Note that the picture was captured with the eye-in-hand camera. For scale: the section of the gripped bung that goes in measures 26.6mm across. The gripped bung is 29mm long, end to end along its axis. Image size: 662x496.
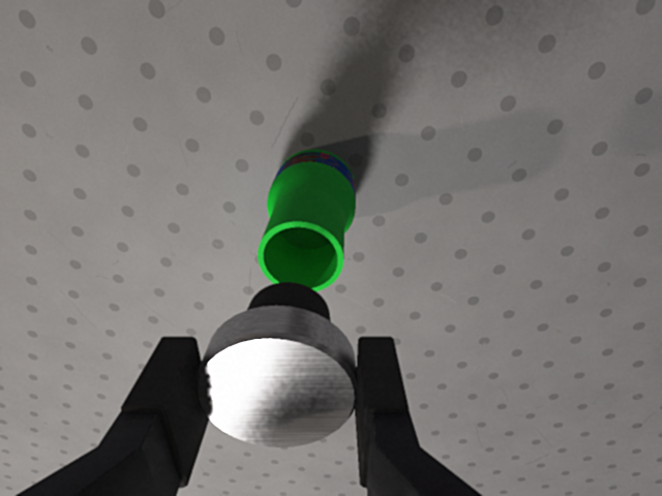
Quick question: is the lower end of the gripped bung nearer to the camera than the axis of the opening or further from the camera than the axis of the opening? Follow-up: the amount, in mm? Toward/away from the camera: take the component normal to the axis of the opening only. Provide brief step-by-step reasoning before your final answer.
Leading end at (289, 316), opening at (300, 259)
Gap along the axis ≈ 28.3 mm
Pushed straight in, it lands at (300, 262)
Its miss has a component of 2.6 px further from the camera
Scale that way ≈ 2.27 px/mm
Offset = 2.6 / 2.27 = 1.1 mm
So: 1.1 mm further

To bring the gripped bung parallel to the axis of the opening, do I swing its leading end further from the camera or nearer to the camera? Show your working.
If it were straight, the gripped bung would be seen about 44° from end-on
It's seen about 39° from end-on
Its tail end leans 44 - 39 = 5° nearer to the camera, so its leading end points further from the camera
So: Nearer

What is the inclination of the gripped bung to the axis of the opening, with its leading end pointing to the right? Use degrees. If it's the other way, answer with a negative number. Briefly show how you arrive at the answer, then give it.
Leading end at (289, 316)
20 mm back along its center line: (281, 367)
If it were straight, that would be at (277, 371)
The difference has a component of 2.6 px to the right
At about 4.02 px/mm, that's 2.6 / 4.02 = 0.6 mm
Its tail end leans asin(0.6 / 20) = 2° that way, so its leading end points to the left
So: -2
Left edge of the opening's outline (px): (263, 252)
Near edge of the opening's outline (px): (307, 227)
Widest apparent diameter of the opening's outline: 75 px
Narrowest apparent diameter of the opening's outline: 61 px
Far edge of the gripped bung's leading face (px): (282, 346)
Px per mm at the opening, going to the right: 2.8
